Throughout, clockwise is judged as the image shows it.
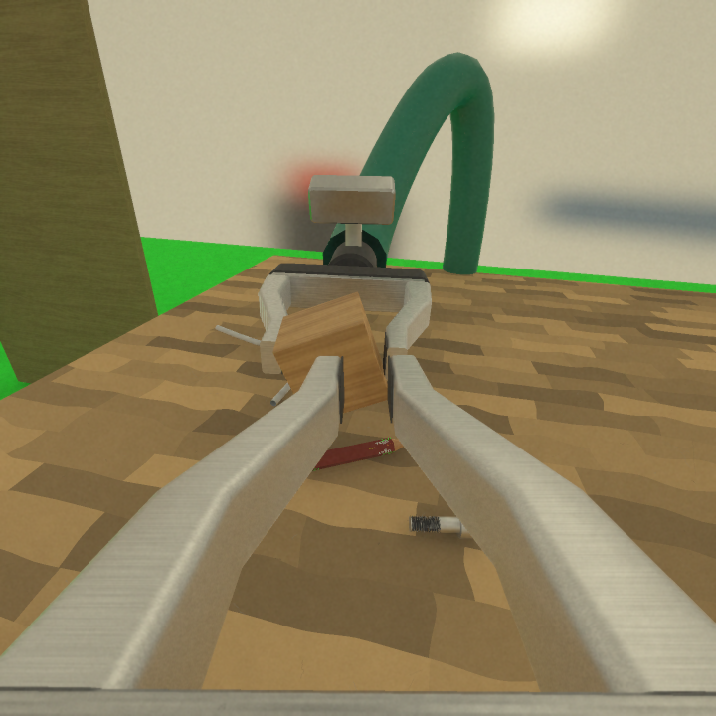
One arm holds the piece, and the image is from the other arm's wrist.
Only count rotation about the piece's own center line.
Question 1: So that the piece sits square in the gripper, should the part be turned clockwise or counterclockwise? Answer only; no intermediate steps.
Clockwise
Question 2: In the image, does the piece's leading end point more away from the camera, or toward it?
Toward
